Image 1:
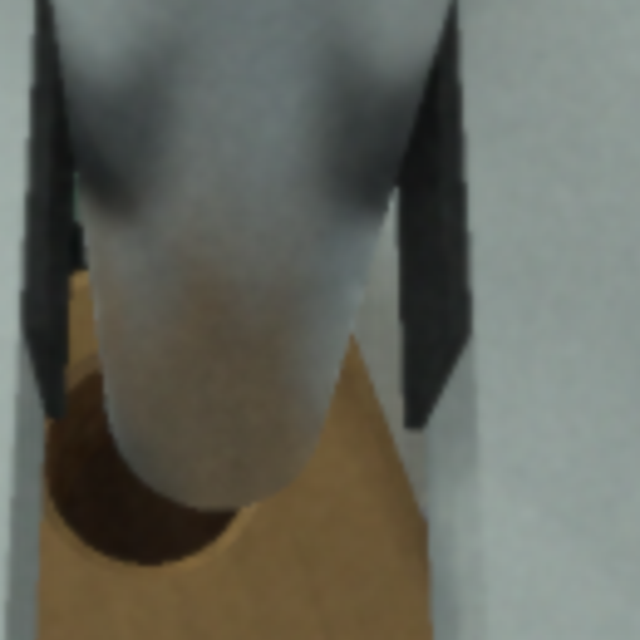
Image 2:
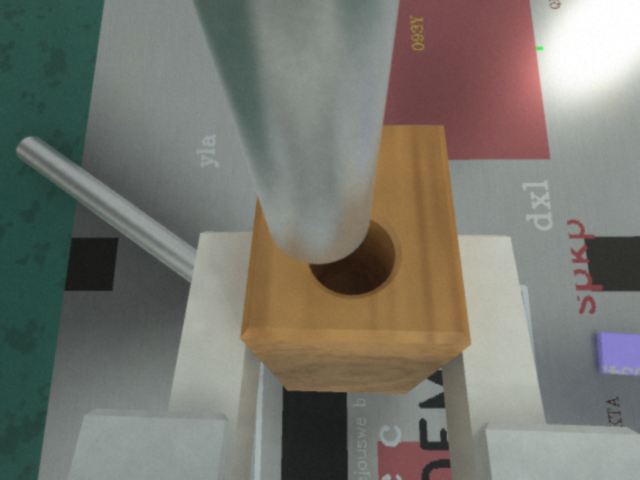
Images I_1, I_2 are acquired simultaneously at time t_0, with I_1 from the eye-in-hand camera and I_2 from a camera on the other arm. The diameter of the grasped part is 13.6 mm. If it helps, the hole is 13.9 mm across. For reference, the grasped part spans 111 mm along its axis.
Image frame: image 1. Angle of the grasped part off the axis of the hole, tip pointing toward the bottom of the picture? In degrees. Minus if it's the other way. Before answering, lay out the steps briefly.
Tip at [215, 399]
50 mm back along its center line: [237, 109]
If it were straight, that would be at [236, 118]
The difference has a component of 9.3 px toward the top of the picture
At about 23.55 px/mm, that's 9.3 / 23.55 = 0.4 mm
Its tail end leans asin(0.4 / 50) = 0° that way
=> 0
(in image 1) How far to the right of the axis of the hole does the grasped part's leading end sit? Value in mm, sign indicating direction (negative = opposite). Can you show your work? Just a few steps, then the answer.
Tip at [215, 399], hole at [147, 456]
Gap along the axis ≈ 10.6 mm
Pushed straight in, it lands at [213, 434]
Its miss has a component of 66.5 px to the right
Scale that way ≈ 15.03 px/mm
Offset = 66.5 / 15.03 = 4.4 mm
=> 4.4
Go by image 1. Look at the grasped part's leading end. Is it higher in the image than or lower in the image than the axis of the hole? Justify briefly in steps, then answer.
Tip at [215, 399], hole at [147, 456]
Gap along the axis ≈ 10.6 mm
Pushed straight in, it lands at [213, 434]
Its miss has a component of 20.7 px toward the top of the picture
Scale that way ≈ 15.14 px/mm
Offset = 20.7 / 15.14 = 1.4 mm
=> Higher
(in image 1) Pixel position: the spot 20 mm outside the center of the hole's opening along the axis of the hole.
[142, 387]
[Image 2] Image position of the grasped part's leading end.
[318, 217]
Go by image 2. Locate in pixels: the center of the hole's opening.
[351, 250]
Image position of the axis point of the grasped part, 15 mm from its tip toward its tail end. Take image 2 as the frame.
[311, 144]
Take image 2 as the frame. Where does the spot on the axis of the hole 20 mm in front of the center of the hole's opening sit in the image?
[356, 176]
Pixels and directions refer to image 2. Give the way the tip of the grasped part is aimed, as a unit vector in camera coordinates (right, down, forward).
[0.04, 0.44, 0.90]
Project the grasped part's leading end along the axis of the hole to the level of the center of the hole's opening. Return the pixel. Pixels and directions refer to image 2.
[321, 250]
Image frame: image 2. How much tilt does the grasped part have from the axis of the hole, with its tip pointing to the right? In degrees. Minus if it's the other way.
0
